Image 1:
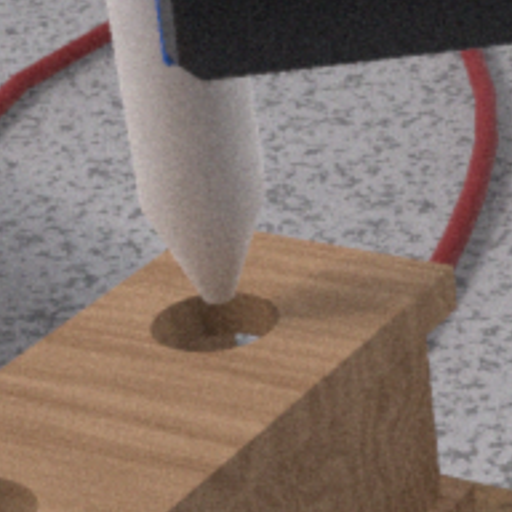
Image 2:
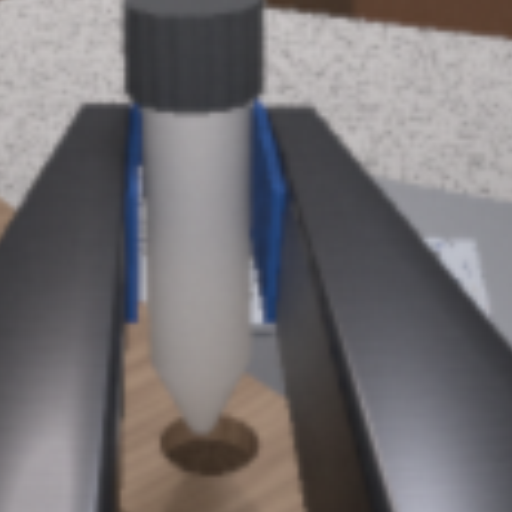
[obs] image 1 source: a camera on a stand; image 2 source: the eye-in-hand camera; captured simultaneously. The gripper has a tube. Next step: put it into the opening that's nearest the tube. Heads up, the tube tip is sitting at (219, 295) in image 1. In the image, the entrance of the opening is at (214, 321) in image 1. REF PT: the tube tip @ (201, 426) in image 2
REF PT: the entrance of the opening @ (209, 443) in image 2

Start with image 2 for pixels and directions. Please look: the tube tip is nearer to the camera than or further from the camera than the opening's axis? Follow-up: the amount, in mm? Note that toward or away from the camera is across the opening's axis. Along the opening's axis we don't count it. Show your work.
Image 2: tip at (201, 426), opening at (209, 443)
Image 1: tip at (219, 295), opening at (214, 321)
Let g be the gap along the axis, d the offset away from image 2's camera, and s the offset to the right in image 2
s ≈ -1.2 mm
In image 2 it looks 2.2 mm out along the axis: 0.77 g + 0.64 d = 2.2
In image 1 it looks 0.8 mm across the axis (right is positive): -0.98 d - 0.18 s = 0.8
Solving: g = 3.4 mm, d = -0.6 mm
Answer: nearer, 0.6 mm
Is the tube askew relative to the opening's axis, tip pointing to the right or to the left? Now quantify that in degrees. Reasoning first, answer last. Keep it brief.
Tip at (201, 426)
50 mm back along its center line: (194, 72)
If it were straight, that would be at (217, 78)
The difference has a component of 23.1 px to the left
At about 8.73 px/mm, that's 23.1 / 8.73 = 2.6 mm
Its back end leans asin(2.6 / 50) = 3° that way, so its tip points to the right
Answer: right, 3 degrees
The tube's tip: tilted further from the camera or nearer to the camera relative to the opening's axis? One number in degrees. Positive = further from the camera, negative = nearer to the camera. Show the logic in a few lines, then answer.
Tip at (201, 426)
50 mm back along its center line: (194, 72)
If it were straight, that would be at (217, 78)
The difference has a component of 6.4 px further from the camera
At about 3.21 px/mm, that's 6.4 / 3.21 = 2.0 mm
Its back end leans asin(2.0 / 50) = 2° that way, so its tip points nearer to the camera
Answer: -2
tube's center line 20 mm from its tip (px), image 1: (191, 120)
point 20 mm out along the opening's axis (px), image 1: (192, 142)
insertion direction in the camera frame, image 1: [0.11, 0.96, 0.27]
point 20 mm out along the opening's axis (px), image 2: (216, 322)
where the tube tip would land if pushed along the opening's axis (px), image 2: (200, 445)
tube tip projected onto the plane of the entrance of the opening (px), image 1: (222, 325)
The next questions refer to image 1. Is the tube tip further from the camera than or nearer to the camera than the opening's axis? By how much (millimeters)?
nearer, 1.1 mm
